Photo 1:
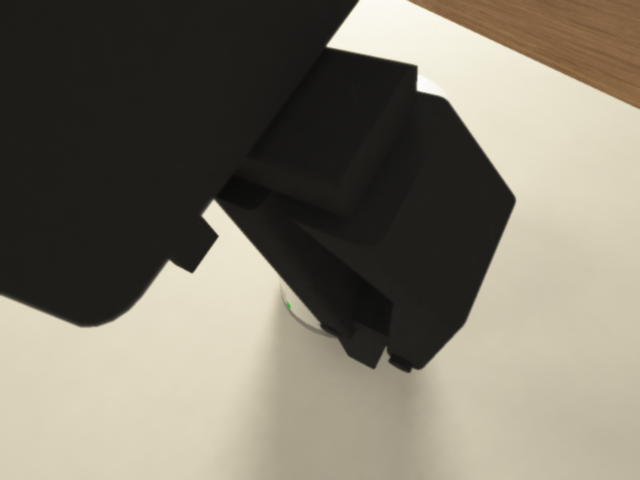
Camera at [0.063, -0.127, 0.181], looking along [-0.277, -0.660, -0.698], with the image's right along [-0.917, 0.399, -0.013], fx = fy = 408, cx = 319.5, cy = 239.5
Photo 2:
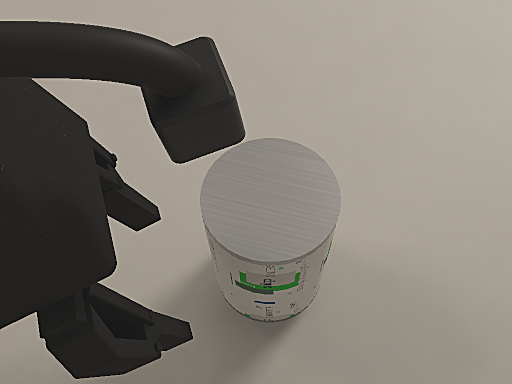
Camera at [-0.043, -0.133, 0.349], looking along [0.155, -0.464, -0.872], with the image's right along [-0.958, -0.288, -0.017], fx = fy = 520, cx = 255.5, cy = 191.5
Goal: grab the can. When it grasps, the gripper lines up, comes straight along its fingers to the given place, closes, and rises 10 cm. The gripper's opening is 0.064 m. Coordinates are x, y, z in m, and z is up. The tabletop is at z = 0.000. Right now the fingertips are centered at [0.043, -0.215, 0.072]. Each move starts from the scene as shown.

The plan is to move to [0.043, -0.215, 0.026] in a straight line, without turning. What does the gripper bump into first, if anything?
Nothing

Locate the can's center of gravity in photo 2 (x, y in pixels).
[269, 238]

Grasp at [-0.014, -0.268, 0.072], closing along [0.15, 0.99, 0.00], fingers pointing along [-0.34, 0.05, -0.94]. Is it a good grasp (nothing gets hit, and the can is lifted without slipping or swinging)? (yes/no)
no
